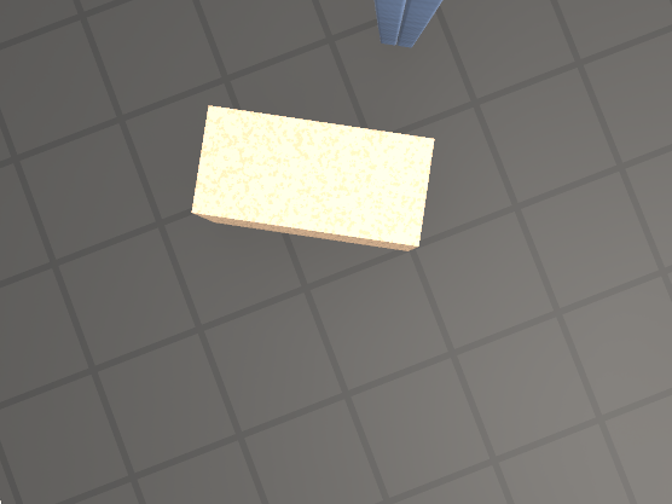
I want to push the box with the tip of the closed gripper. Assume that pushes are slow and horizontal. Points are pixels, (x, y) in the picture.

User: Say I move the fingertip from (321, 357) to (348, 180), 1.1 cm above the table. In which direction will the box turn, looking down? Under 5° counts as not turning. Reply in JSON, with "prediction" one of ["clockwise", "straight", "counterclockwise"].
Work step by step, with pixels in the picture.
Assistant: In the picture, it goes mostly up.
The center of mass is at (315, 183).
The push's line passes right of the center of mass.
Pushing up, right of the center of mass, turns it counterclockwise.
Answer: {"prediction": "counterclockwise"}
